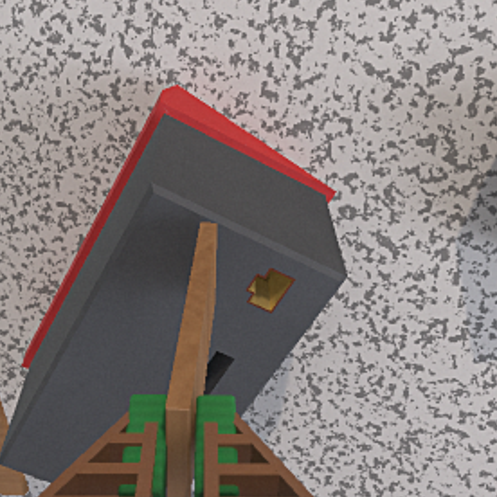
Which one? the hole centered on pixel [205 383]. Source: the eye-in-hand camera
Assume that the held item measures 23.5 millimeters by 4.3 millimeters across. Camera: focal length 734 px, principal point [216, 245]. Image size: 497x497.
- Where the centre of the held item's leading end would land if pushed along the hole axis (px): [208, 252]
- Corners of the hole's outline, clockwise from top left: [216, 350], [235, 358], [195, 414], [177, 407]
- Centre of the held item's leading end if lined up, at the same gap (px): [205, 394]
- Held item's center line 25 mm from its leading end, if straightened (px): [206, 318]
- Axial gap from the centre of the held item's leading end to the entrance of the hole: 0.48 cm

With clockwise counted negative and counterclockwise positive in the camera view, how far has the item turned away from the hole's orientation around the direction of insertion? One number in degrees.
+27°

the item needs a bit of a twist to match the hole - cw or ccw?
cw
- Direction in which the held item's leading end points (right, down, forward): [0.07, -0.48, 0.87]

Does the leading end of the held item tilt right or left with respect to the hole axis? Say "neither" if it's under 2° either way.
Right

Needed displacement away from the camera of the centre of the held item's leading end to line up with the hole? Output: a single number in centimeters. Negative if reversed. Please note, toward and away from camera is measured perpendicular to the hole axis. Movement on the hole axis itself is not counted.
4.64

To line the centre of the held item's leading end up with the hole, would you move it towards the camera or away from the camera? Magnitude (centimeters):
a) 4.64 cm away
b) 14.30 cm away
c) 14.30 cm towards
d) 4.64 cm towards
a
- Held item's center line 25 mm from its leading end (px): [199, 315]
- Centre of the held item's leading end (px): [208, 261]

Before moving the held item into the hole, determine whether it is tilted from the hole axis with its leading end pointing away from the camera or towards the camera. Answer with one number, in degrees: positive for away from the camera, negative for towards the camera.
2

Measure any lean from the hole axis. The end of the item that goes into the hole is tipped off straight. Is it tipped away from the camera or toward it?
away
